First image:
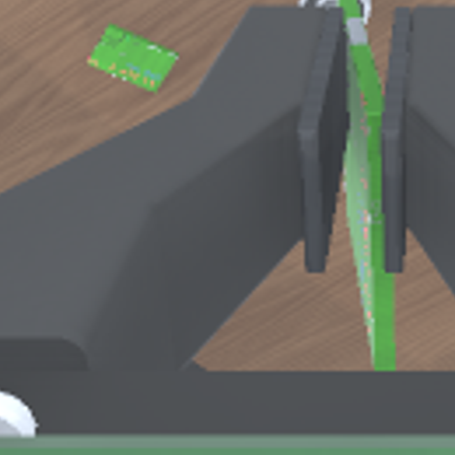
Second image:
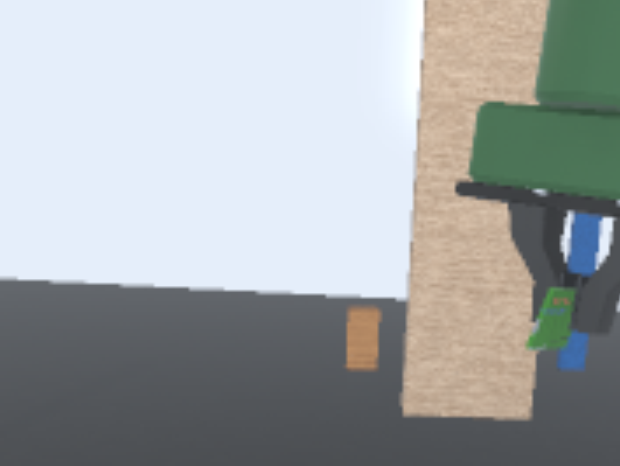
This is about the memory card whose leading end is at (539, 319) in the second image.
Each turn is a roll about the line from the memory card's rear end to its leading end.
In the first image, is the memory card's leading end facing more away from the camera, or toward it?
Away
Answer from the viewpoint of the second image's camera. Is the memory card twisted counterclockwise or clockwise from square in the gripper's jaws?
Clockwise
